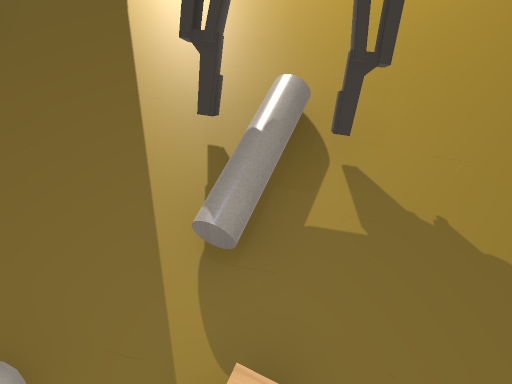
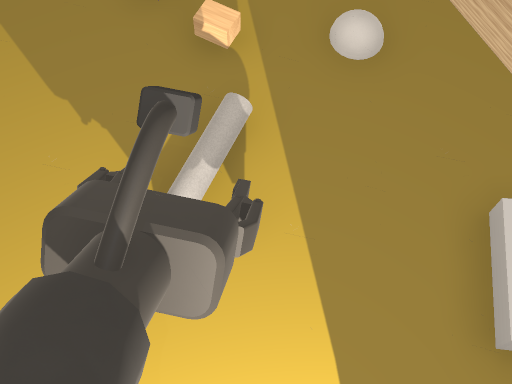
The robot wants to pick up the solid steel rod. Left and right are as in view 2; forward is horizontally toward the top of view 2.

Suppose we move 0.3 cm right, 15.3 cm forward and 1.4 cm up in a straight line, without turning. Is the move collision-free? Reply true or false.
false
